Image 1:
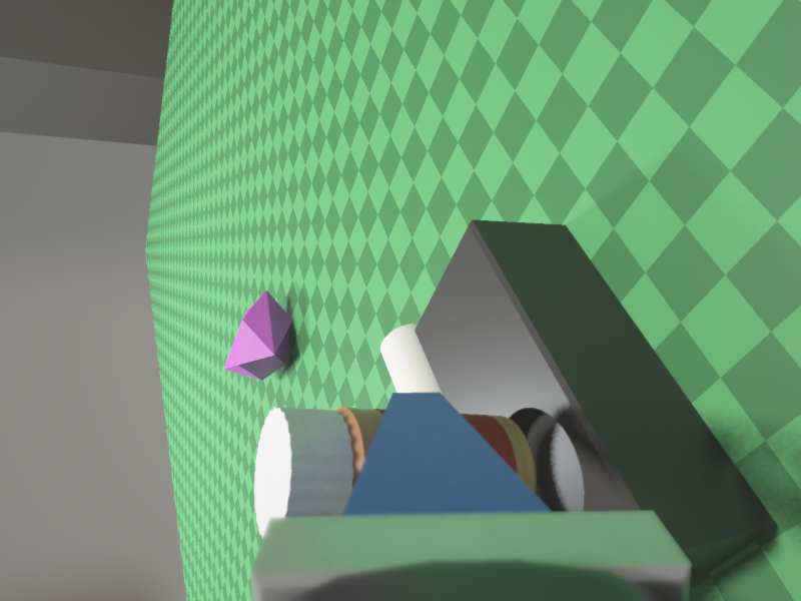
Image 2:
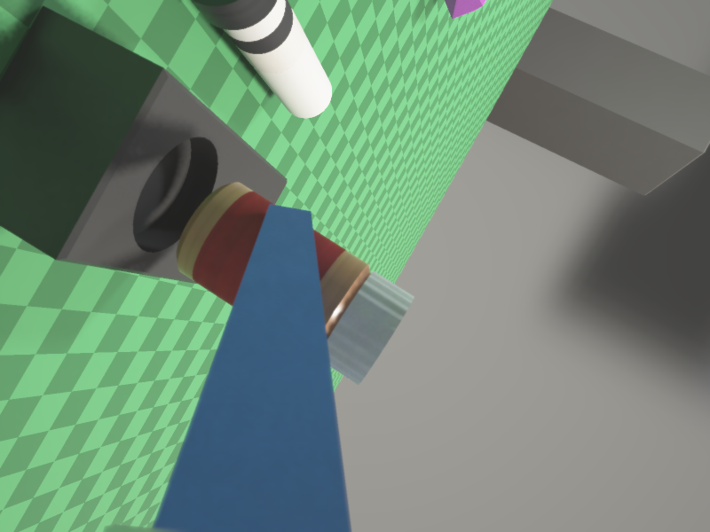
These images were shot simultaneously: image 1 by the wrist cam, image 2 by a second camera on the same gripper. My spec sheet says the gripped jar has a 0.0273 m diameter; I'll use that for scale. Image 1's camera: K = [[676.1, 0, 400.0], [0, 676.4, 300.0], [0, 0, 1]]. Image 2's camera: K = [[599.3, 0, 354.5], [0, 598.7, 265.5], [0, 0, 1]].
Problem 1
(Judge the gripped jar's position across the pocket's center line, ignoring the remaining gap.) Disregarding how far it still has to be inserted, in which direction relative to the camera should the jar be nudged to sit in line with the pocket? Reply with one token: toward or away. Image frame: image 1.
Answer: away

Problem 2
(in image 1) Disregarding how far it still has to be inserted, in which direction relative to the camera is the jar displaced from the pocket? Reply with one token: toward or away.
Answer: toward

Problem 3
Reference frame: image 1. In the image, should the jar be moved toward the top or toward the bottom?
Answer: Bottom

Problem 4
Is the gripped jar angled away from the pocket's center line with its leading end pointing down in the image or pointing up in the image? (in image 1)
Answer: Down

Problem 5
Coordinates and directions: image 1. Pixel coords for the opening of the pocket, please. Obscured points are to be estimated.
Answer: [535, 477]

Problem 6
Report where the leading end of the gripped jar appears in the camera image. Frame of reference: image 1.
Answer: [505, 476]

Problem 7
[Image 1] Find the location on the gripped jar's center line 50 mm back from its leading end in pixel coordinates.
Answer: [295, 474]

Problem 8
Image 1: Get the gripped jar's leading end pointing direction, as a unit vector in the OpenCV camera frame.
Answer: [0.90, 0.12, 0.42]

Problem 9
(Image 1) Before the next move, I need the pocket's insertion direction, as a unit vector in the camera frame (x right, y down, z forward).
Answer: [0.89, -0.01, 0.45]

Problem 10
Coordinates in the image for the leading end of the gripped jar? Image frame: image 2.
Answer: [205, 223]

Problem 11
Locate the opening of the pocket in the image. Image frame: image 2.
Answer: [178, 196]

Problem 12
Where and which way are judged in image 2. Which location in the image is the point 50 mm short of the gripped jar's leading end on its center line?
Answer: [370, 330]

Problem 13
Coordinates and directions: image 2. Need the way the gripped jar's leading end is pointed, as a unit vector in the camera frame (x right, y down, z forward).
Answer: [-0.84, -0.54, 0.07]

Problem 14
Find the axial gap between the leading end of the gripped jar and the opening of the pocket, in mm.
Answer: 10 mm

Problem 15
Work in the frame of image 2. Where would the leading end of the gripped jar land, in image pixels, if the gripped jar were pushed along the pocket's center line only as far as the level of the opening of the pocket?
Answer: [173, 205]

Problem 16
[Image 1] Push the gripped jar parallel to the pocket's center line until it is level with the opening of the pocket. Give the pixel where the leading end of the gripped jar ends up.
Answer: [541, 470]
